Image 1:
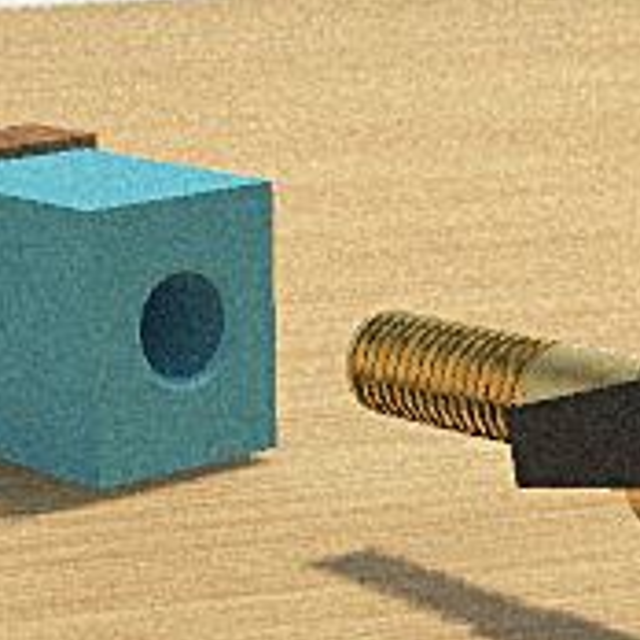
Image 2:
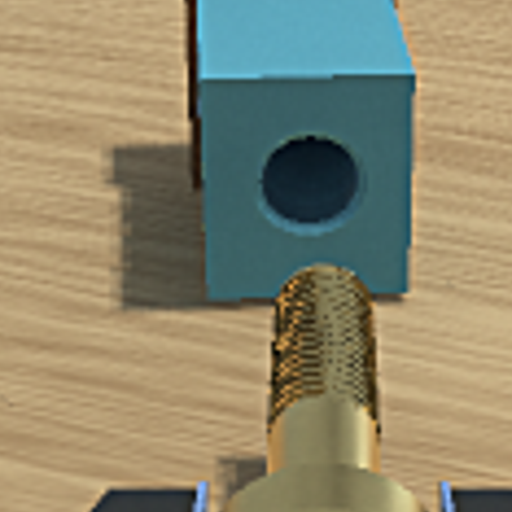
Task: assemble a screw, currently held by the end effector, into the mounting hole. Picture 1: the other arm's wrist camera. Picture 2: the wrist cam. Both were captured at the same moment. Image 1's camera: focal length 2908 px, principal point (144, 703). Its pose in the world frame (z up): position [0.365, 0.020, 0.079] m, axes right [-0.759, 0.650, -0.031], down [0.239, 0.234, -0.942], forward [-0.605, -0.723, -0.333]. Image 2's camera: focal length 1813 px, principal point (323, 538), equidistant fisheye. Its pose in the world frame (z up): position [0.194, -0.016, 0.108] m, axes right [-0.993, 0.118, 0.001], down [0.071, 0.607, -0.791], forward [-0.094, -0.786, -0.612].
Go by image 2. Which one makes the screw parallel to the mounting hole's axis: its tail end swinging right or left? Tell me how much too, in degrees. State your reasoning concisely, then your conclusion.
Tip at (323, 306)
30 mm back along its center line: (323, 476)
If it were straight, that would be at (350, 485)
The difference has a component of 25.0 px left
At about 11.8 px/mm, that's 25.0 / 11.8 = 2.1 mm
Its tail end leans asin(2.1 / 30) = 4° that way, so its tip points right
So: Right, 4°

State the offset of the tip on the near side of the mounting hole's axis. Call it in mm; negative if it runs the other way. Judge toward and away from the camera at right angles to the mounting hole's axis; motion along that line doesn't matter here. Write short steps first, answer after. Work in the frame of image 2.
Image 2: tip at (323, 306), mounting hole at (310, 184)
Image 1: tip at (383, 360), mounting hole at (188, 326)
Let g be the gap along the axis, d the offset away from image 2's camera, and s the offset to the right in image 2
s ≈ -0.6 mm
In image 2 it looks 12.2 mm out along the axis: 0.45 g + 0.89 d = 12.2
In image 1 it looks 18.5 mm out along the axis: 0.65 g + 0.34 d + 0.68 s = 18.5
Solving: g = 29.8 mm, d = -1.4 mm
So: 1.4

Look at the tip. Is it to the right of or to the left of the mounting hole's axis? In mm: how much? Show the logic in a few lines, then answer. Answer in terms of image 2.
Tip at (323, 306), mounting hole at (310, 184)
Gap along the axis ≈ 30.1 mm
Pushed straight in, it lands at (303, 172)
Its miss has a component of 5.1 px left
Scale that way ≈ 8.87 px/mm
Offset = 5.1 / 8.87 = 0.6 mm
So: Left, 0.6 mm

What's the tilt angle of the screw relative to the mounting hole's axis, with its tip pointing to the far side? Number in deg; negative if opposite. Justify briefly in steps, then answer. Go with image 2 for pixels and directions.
Tip at (323, 306)
30 mm back along its center line: (323, 476)
If it were straight, that would be at (350, 485)
The difference has a component of 12.3 px to the near side
At about 9.53 px/mm, that's 12.3 / 9.53 = 1.3 mm
Its tail end leans asin(1.3 / 30) = 2° that way, so its tip points to the far side
So: 2
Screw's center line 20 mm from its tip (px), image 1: (524, 391)
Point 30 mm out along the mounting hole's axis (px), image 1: (389, 374)
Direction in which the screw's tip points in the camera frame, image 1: [-0.55, -0.23, 0.80]
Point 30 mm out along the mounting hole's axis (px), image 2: (331, 318)
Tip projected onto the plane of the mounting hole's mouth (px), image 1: (182, 313)

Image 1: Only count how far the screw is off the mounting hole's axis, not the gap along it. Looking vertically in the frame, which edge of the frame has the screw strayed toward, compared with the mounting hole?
The top edge

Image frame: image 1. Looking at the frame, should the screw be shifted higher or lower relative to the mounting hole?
Lower
